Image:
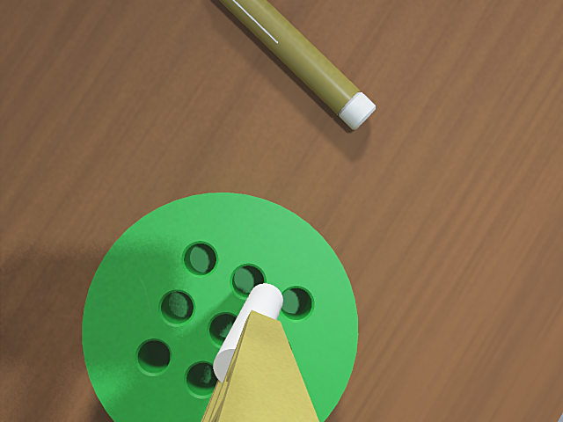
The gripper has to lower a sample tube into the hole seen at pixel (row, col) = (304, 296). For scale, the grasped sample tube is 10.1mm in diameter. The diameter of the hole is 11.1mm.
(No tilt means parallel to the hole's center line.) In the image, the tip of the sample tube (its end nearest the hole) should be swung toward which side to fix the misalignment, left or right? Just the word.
left
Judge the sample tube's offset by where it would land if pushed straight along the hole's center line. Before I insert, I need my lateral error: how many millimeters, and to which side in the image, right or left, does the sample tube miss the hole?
10.5 mm, left
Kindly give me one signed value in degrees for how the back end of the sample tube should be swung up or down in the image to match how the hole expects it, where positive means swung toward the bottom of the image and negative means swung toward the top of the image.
-18°
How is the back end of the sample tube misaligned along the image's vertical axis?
Tilted down
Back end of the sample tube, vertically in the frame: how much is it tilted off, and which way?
18°, down
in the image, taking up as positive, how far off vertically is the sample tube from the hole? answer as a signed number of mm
+5.1 mm
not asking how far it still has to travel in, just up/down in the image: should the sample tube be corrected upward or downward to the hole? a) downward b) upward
a
